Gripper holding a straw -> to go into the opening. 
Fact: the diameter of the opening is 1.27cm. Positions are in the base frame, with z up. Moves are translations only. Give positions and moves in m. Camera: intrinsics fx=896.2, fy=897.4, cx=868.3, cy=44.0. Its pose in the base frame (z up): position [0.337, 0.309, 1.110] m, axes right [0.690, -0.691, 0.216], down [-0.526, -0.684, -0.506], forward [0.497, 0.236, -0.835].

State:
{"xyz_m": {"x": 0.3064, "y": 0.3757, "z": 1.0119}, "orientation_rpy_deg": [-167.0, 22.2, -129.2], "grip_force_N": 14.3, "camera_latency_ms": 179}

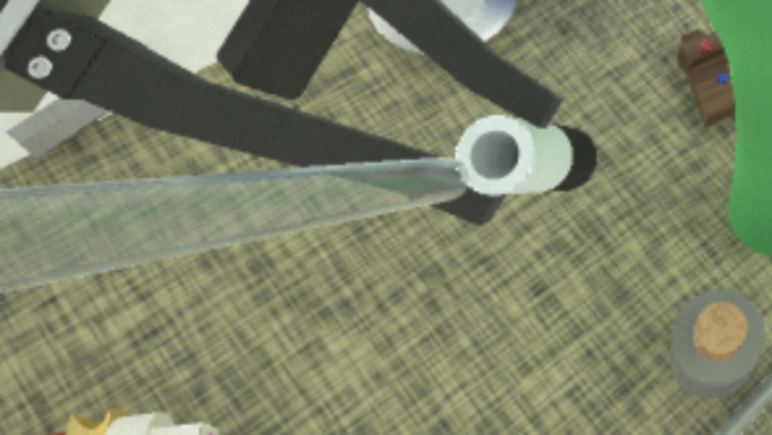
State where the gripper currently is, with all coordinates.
{"x": 0.3064, "y": 0.3757, "z": 1.0119}
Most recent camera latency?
179 ms
